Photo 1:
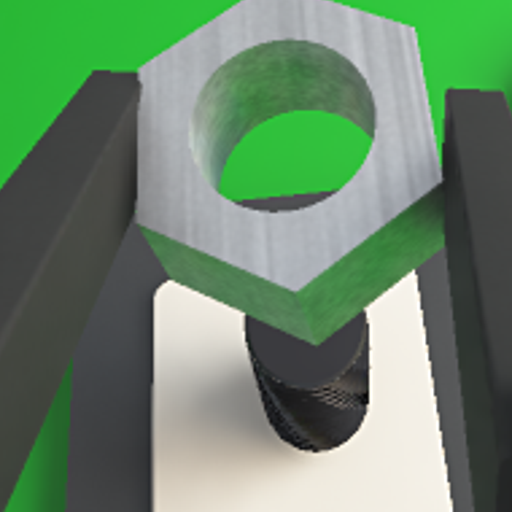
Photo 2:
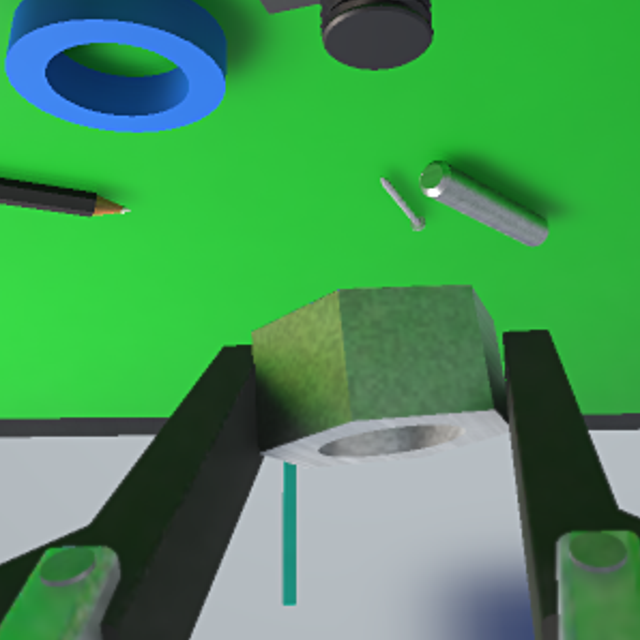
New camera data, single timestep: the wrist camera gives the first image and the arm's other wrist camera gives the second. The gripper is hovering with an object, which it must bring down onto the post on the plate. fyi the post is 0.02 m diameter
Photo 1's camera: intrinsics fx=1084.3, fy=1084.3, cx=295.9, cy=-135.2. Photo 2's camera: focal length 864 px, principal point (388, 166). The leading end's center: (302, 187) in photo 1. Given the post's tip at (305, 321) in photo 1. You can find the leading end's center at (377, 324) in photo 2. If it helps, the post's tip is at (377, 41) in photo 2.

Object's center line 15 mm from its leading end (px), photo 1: (284, 129)
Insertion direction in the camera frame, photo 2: [-0.05, -0.90, 0.44]
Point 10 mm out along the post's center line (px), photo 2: (380, 90)
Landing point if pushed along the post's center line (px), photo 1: (319, 326)
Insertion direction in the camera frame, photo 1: [0.06, 0.65, 0.75]
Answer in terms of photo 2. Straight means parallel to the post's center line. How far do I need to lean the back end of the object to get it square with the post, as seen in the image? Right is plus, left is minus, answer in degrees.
-4.5°
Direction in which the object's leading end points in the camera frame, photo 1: [0.14, 0.65, 0.75]
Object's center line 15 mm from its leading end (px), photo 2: (390, 427)
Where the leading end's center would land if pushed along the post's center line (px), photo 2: (364, 41)
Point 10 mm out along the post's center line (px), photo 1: (302, 298)
